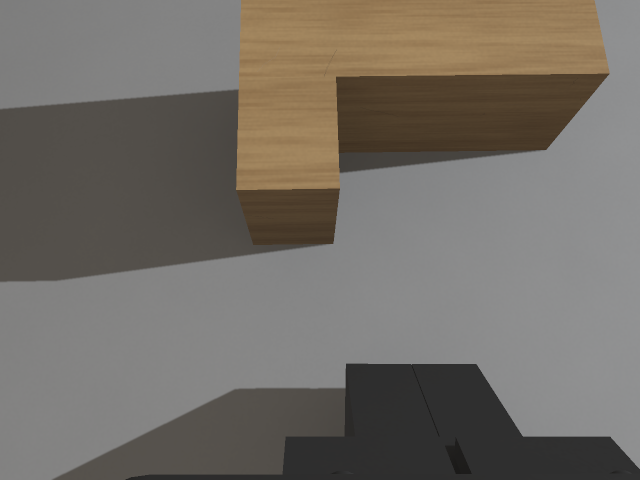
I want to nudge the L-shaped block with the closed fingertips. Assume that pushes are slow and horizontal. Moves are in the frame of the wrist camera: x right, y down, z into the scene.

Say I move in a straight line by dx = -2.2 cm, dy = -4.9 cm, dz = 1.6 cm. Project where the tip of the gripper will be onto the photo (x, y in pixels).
[306, 188]

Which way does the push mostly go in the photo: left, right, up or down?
up

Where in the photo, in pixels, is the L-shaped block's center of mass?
[381, 102]

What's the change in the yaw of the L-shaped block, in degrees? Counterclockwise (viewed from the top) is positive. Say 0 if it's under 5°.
-23

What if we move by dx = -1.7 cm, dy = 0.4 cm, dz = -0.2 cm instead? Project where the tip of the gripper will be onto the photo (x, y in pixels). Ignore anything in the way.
[327, 430]
